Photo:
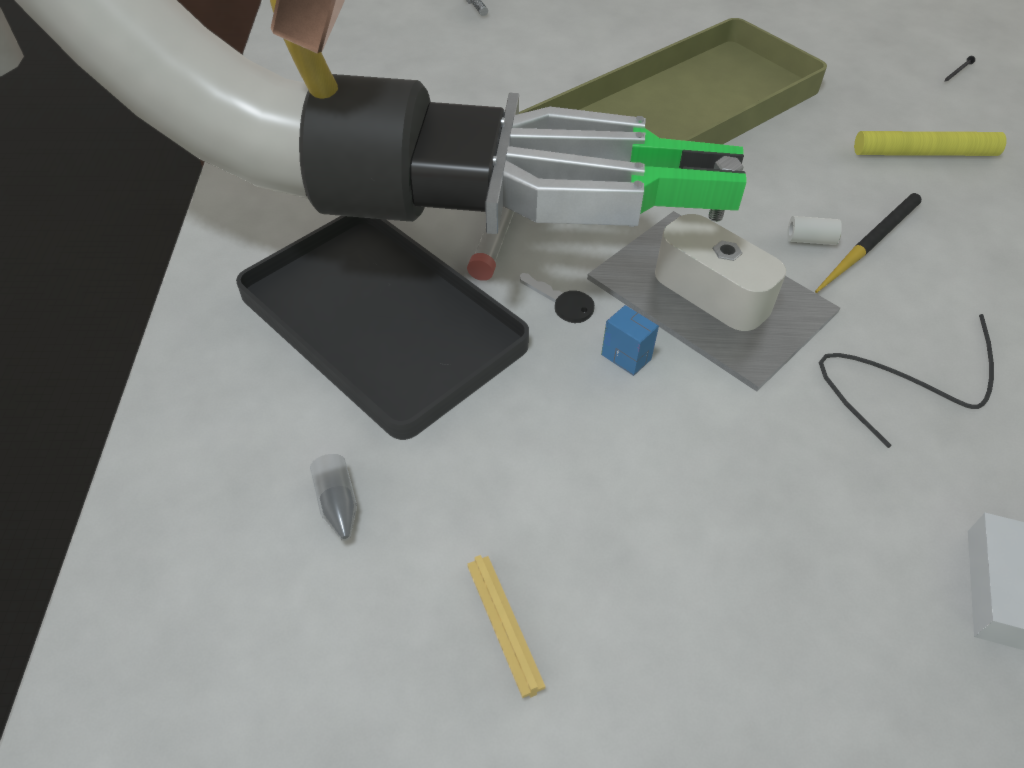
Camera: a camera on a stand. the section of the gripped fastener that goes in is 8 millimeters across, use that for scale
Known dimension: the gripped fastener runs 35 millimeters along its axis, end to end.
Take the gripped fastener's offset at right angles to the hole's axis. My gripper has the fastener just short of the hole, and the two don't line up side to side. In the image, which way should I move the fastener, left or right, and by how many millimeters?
Right, 11.1 mm

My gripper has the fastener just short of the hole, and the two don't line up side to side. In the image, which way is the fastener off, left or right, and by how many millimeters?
Left, 11.1 mm
